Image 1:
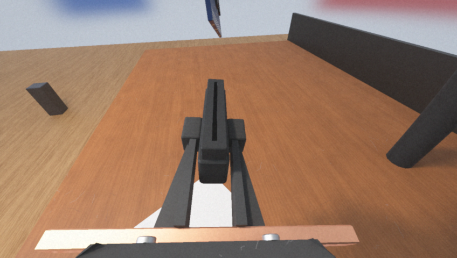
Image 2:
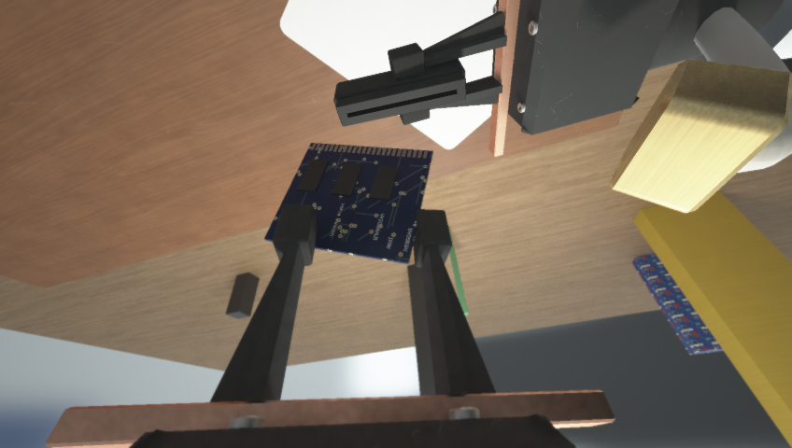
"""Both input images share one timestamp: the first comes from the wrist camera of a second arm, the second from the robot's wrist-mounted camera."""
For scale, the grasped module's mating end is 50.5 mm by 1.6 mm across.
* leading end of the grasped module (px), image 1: (217, 31)
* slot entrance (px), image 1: (215, 104)
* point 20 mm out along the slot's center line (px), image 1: (216, 66)
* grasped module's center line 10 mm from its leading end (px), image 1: (213, 5)
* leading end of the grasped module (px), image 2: (369, 147)
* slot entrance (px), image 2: (401, 103)
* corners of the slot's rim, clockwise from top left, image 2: (346, 113), (456, 89), (457, 94), (348, 117)
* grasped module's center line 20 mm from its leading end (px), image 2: (354, 188)
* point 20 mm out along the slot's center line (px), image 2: (404, 126)
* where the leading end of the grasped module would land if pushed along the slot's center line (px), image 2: (369, 111)
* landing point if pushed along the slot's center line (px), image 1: (215, 90)

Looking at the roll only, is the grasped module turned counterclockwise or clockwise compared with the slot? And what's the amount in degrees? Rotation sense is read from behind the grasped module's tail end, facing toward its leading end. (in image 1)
3° clockwise

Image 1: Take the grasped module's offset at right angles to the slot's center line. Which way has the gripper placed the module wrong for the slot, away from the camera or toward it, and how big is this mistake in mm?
Away from the camera, 15.1 mm.

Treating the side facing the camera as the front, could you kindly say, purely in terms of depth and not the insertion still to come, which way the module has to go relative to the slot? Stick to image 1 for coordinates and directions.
Toward the front

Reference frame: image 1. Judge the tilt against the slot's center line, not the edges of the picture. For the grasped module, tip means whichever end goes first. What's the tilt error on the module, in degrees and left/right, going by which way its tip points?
11° right

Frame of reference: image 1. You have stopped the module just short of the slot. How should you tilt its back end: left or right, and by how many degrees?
Right, 11°

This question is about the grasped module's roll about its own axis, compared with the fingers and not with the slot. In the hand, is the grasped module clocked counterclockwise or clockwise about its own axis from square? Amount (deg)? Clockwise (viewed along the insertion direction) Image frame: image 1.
15° counterclockwise

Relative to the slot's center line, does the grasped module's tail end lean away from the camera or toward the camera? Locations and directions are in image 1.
away

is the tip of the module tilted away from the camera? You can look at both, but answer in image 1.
no

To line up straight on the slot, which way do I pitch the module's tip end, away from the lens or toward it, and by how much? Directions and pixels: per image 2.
Away from the lens, 14°

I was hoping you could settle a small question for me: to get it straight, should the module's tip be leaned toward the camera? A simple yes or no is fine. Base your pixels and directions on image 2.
No
